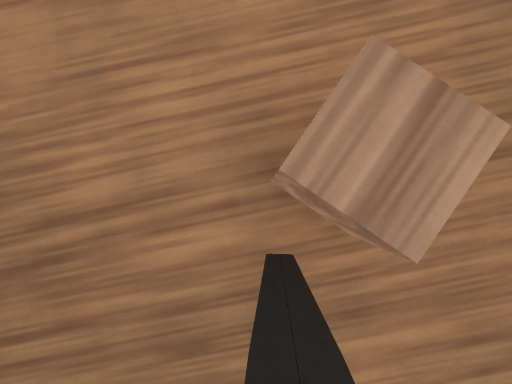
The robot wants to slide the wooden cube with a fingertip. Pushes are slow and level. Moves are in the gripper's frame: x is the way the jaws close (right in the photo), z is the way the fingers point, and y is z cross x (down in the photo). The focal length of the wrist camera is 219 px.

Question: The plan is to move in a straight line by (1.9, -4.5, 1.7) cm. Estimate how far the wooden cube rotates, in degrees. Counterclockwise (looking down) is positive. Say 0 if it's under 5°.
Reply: -17
